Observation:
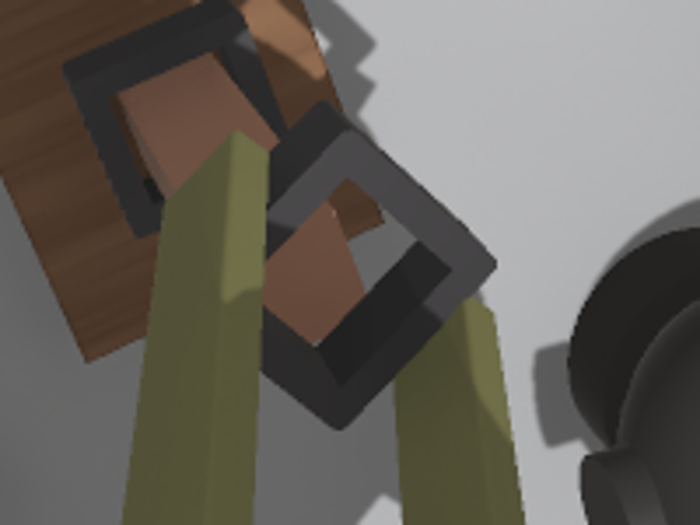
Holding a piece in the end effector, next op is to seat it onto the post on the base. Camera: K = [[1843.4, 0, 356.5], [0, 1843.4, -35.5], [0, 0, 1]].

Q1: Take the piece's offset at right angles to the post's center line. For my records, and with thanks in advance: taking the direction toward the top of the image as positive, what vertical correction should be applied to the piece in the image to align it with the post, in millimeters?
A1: -4.4 mm
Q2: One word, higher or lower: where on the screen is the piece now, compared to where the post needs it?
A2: higher
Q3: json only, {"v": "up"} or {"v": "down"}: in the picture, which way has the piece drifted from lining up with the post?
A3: {"v": "up"}
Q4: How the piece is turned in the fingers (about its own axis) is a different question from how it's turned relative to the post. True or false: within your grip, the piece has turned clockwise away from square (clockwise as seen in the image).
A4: True
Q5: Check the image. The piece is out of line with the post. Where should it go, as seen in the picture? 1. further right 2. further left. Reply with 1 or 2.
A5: 2
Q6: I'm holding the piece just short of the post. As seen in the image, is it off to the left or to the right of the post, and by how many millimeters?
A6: To the right, 1.3 mm
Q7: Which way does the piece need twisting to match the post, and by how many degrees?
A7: Clockwise, 25°
